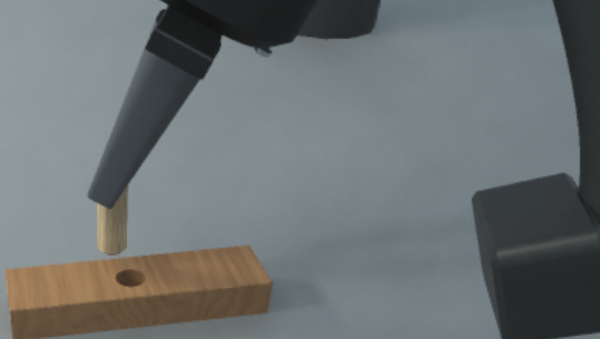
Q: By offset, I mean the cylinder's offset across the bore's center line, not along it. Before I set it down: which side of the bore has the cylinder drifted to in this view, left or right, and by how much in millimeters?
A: Left, 7.0 millimeters

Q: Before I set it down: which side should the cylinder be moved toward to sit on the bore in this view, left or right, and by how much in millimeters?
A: Right, 7.0 millimeters

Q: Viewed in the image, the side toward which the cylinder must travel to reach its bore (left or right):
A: Right

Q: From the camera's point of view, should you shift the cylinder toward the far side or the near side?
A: The near side

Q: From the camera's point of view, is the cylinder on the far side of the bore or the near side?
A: The far side
